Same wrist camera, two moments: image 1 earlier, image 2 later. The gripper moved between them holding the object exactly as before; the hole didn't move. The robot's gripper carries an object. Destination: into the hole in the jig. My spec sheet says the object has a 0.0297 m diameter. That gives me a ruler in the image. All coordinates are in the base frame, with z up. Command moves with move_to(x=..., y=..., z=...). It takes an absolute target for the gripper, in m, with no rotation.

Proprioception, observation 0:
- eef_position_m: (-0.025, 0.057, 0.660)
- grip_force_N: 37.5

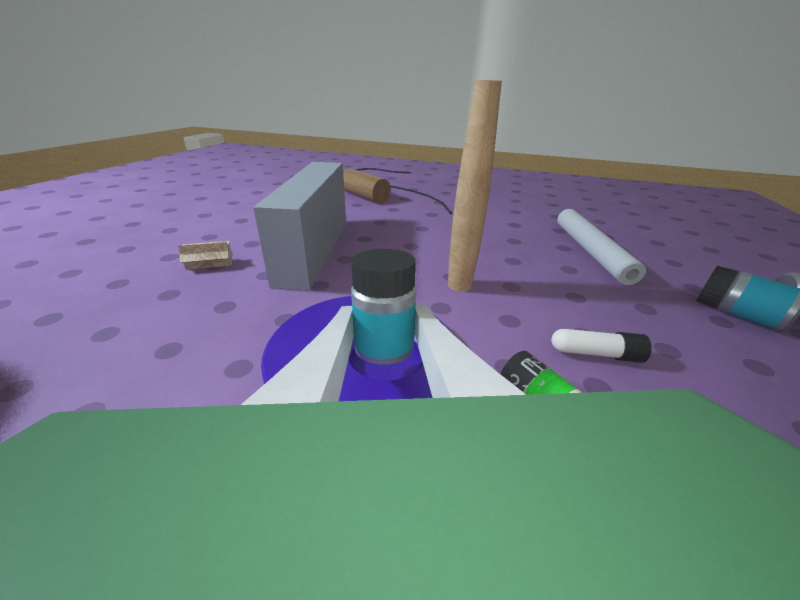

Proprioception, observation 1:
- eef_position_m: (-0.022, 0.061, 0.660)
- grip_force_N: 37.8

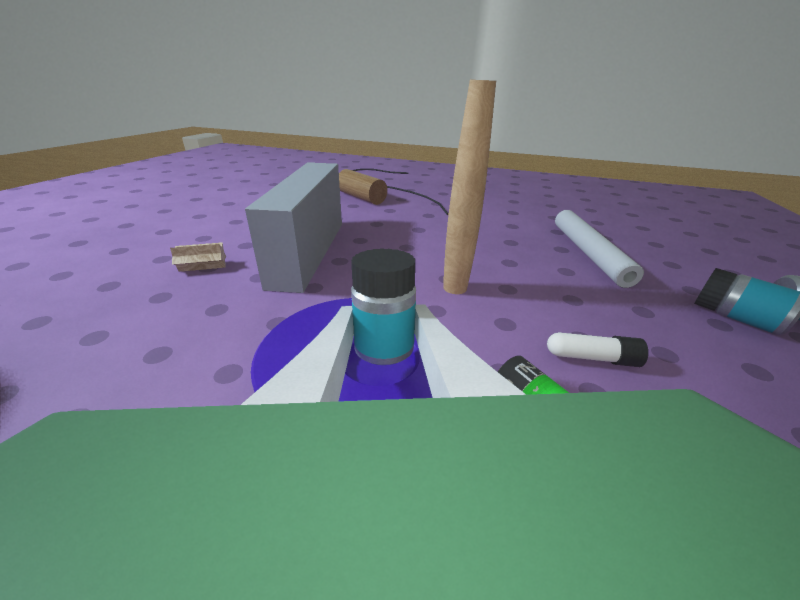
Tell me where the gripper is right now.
(-0.022, 0.061, 0.660)
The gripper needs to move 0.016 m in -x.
move_to(x=-0.038, y=0.061, z=0.660)
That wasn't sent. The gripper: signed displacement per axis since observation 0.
(0.003, 0.004, 0.000)
